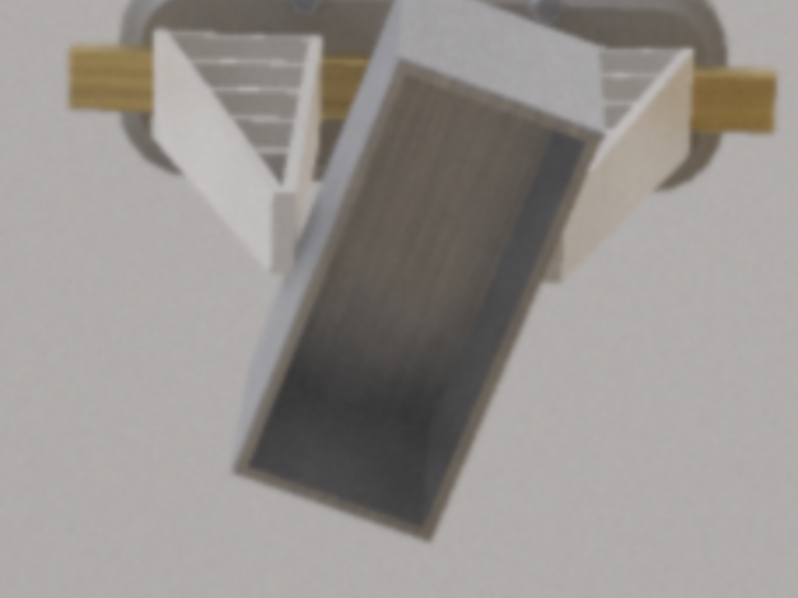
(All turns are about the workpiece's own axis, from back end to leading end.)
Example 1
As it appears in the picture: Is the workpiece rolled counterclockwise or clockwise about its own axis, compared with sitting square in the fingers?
Clockwise

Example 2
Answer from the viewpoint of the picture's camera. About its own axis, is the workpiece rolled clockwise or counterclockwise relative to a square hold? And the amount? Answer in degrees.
Clockwise, 19°

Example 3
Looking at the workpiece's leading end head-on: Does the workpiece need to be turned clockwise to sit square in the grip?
No
